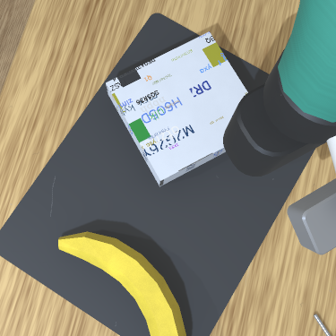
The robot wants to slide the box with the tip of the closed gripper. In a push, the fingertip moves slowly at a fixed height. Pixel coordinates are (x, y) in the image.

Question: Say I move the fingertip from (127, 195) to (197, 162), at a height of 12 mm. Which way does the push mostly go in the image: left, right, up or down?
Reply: right

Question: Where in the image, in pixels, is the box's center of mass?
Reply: (184, 108)

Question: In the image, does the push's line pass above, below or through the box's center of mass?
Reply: Below it

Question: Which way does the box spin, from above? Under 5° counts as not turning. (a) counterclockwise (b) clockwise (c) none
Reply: a
